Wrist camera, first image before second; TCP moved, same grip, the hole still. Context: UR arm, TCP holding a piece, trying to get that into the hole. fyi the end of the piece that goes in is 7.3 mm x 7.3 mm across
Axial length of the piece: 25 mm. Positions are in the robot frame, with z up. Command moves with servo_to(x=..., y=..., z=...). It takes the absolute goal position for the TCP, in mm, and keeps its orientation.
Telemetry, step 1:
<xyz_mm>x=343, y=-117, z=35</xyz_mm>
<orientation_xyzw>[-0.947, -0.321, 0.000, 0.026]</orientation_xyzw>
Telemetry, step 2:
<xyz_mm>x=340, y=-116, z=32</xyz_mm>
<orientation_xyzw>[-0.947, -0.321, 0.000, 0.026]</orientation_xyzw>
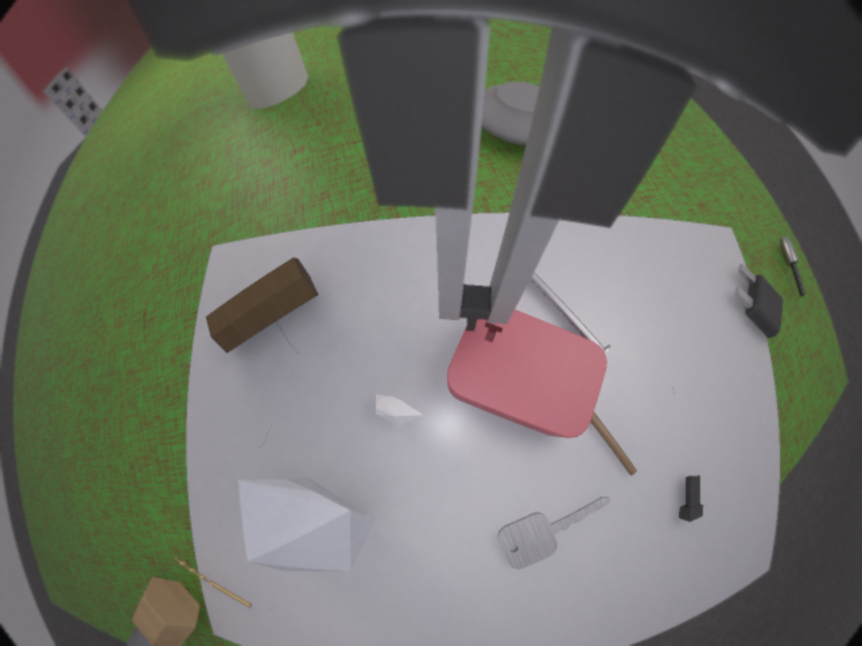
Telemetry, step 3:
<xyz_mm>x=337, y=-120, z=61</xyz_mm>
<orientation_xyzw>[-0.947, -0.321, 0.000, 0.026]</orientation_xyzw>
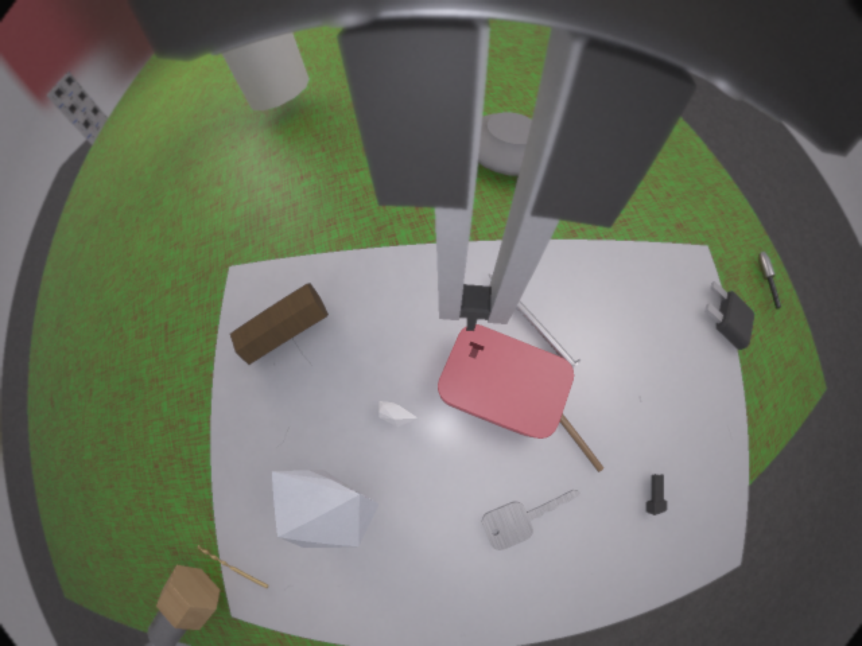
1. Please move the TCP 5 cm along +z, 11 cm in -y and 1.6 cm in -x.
servo_to(x=321, y=-230, z=111)
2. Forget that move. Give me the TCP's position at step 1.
x=343, y=-117, z=35
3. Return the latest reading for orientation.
[-0.947, -0.321, 0.000, 0.026]
